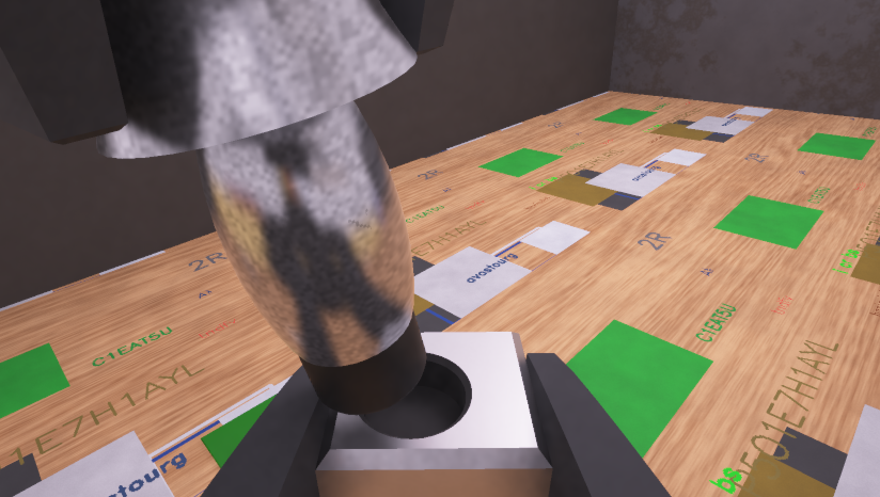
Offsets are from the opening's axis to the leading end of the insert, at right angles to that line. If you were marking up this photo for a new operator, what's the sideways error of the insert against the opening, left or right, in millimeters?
Left, 6 mm
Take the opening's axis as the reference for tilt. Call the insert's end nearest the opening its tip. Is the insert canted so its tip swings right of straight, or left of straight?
Right
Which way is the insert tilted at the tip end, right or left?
Right
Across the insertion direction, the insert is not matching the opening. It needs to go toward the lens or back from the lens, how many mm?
Back from the lens, 3 mm.
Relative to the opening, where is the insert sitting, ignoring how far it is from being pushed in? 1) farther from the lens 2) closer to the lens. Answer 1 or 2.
2
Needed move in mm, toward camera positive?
-3 mm
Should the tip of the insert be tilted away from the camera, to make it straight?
No
